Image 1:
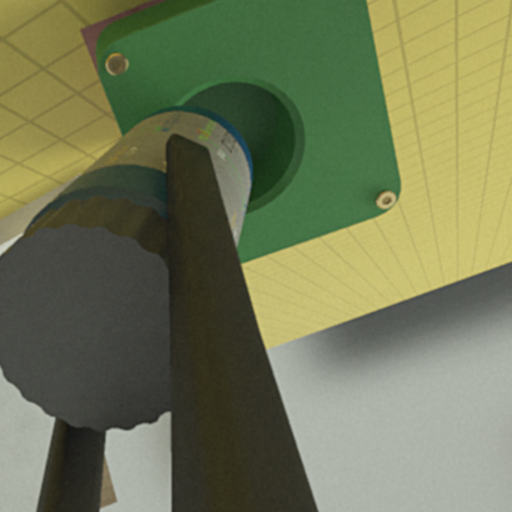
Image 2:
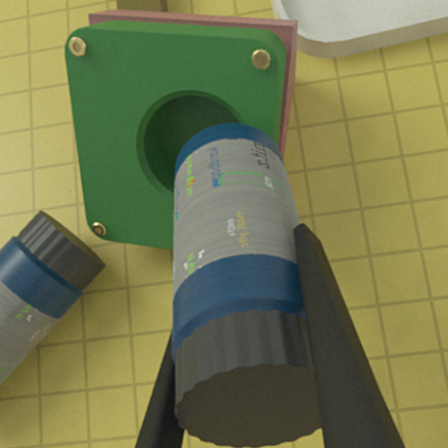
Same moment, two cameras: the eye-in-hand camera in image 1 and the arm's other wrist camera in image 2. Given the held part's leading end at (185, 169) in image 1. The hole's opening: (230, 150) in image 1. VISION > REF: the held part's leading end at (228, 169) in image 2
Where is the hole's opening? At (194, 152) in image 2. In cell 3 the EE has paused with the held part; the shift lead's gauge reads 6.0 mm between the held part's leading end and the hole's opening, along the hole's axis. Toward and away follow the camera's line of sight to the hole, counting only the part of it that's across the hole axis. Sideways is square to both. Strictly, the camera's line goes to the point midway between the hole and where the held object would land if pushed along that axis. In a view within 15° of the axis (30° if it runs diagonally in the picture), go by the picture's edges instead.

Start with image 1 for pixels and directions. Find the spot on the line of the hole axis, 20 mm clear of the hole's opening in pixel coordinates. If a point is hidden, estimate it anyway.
(248, 180)

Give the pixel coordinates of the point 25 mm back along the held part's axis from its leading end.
(167, 199)

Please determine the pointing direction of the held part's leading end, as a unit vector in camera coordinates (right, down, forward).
[0.27, -0.33, 0.91]

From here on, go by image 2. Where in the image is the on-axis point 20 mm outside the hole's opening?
(177, 174)

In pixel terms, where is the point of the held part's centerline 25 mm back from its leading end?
(235, 218)

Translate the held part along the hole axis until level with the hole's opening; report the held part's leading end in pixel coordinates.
(232, 162)

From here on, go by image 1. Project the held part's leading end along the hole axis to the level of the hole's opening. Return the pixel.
(182, 160)

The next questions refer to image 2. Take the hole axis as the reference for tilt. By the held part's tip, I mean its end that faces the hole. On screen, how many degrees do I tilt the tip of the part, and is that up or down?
13°, down

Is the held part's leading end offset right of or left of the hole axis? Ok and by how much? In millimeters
12.8 mm right

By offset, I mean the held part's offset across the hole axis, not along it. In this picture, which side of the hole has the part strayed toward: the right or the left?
It has strayed toward the right.

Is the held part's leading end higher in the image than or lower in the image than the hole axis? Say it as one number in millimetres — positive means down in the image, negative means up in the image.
+2.5

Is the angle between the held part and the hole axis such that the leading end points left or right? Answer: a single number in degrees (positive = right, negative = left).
-14

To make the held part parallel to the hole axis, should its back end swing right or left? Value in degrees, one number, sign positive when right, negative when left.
-14
